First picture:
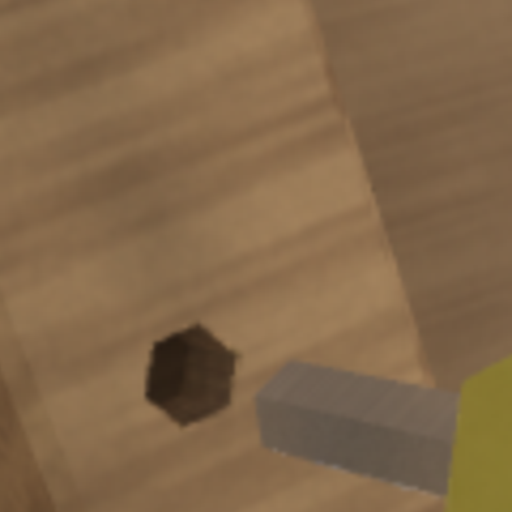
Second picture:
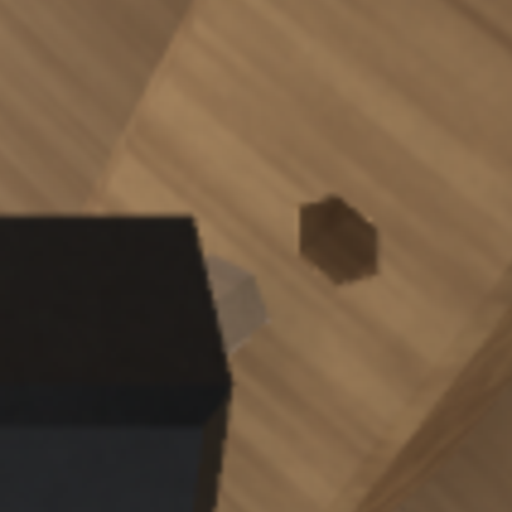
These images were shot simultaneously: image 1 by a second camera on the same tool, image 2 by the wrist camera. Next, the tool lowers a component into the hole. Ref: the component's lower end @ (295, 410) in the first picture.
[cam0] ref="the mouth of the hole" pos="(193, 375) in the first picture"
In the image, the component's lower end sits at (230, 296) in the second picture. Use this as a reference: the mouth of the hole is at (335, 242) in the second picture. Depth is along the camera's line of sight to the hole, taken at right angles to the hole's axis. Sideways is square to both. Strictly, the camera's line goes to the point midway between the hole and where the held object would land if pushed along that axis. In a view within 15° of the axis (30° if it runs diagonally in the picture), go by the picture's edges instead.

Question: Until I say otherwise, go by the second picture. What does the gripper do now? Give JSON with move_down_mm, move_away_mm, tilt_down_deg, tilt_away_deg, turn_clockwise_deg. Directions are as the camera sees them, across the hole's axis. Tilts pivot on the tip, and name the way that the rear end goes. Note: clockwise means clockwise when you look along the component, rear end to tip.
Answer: {"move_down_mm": 1.1, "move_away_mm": 0.9, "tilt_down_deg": 0, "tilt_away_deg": 0, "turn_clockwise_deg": 20}
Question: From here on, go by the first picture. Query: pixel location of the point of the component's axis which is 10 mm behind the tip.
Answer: (392, 433)
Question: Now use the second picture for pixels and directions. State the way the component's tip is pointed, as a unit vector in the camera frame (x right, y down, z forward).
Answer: [0.71, -0.44, 0.54]
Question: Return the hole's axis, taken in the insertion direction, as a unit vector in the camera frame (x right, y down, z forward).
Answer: [0.71, -0.44, 0.54]
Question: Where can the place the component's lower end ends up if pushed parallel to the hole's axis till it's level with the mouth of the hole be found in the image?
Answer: (334, 219)
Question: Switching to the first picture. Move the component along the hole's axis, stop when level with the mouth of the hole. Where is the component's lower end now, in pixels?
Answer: (213, 390)
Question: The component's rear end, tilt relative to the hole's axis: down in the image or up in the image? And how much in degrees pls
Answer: 0°
